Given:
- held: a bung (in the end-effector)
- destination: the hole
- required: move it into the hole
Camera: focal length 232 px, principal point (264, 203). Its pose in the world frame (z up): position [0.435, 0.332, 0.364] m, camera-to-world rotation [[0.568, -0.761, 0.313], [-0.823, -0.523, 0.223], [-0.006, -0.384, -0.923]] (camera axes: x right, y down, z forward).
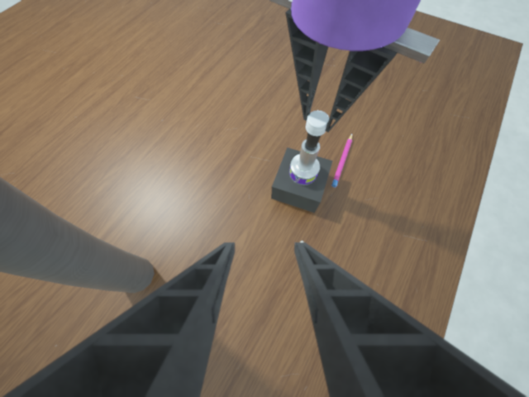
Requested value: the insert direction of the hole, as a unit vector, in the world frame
[0.00, 0.00, -1.00]
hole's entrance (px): (311, 145)
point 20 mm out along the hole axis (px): (313, 135)
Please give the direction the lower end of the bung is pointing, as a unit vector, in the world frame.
[0.01, 0.00, -1.00]
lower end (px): (311, 143)
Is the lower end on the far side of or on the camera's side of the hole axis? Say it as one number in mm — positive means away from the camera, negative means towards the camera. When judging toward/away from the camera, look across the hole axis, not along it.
0
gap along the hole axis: 5 mm
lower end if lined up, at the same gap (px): (311, 143)
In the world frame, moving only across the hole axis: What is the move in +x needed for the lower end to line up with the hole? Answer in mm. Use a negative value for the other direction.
0
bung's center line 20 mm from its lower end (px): (314, 132)
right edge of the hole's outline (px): (317, 147)
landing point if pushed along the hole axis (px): (310, 145)
